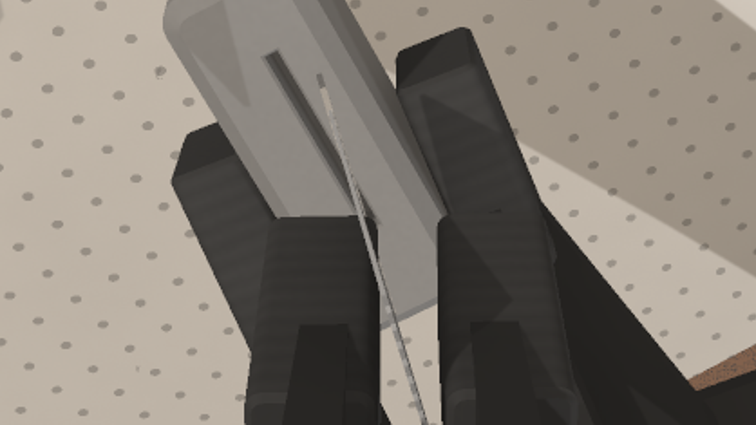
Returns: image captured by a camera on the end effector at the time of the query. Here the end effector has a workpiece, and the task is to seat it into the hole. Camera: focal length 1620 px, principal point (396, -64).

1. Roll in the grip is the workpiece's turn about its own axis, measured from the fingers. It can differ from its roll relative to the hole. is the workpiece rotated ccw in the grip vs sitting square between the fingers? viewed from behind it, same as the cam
yes
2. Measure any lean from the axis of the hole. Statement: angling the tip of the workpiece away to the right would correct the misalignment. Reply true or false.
true
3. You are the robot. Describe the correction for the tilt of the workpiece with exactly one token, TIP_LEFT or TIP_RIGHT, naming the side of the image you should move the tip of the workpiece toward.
TIP_RIGHT
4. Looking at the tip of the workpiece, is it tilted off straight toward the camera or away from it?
Away
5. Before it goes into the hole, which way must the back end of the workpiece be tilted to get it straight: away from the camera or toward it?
The back end must be tilted 5° away from the camera.
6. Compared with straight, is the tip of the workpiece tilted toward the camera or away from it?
The tip is tilted 5° away from the camera.
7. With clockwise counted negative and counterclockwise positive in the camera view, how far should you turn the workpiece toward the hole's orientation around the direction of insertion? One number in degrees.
+12°
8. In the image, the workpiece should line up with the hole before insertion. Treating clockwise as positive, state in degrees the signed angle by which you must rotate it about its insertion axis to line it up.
-12°
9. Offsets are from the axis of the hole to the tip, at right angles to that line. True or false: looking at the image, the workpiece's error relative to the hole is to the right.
True
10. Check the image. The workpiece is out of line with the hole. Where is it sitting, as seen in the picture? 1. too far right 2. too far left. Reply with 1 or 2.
1
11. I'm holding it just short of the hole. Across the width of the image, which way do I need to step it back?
To the left.
